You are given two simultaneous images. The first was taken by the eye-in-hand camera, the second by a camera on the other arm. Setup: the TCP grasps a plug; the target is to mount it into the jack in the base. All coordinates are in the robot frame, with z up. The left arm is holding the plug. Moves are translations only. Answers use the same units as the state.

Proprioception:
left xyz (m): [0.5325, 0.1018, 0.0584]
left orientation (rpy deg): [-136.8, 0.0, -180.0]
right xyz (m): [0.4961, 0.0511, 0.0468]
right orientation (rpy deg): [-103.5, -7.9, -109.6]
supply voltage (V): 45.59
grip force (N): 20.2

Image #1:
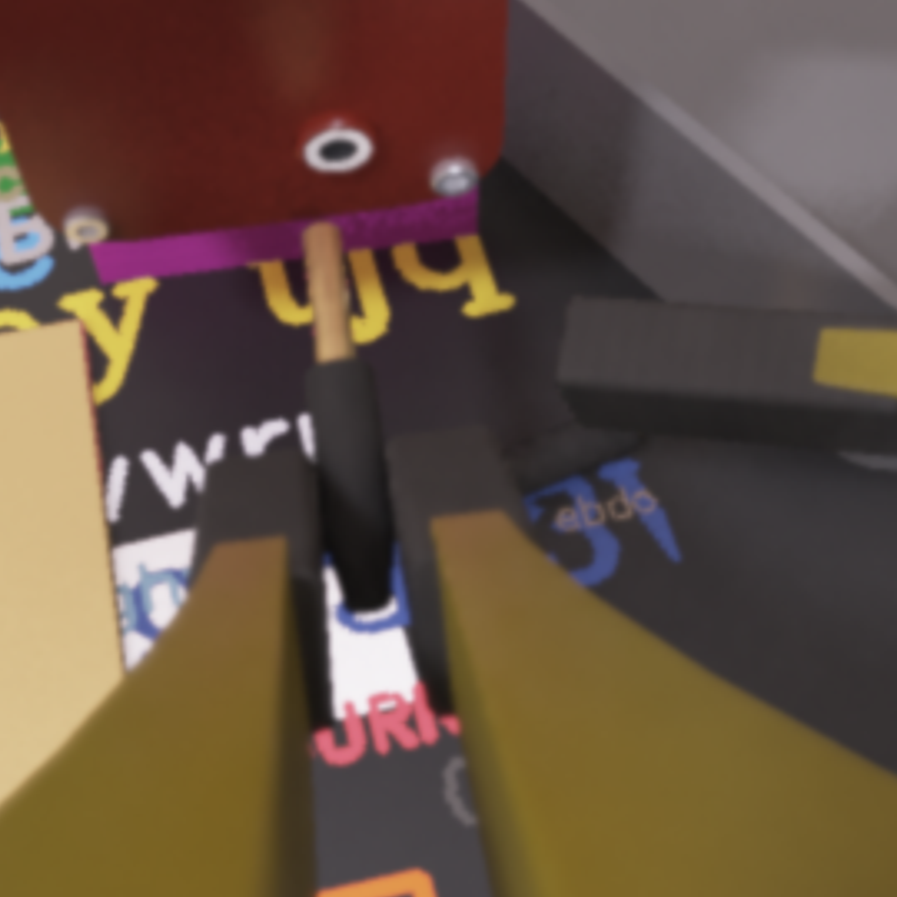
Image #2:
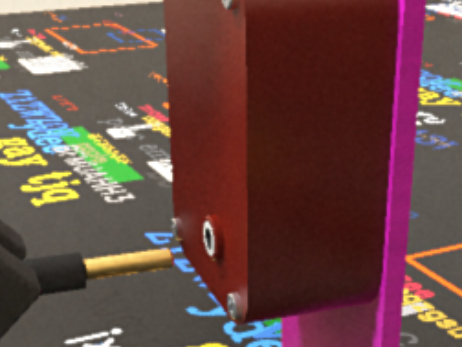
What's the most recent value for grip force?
20.2 N

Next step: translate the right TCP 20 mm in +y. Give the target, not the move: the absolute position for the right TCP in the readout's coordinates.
[0.4961, 0.0711, 0.0468]
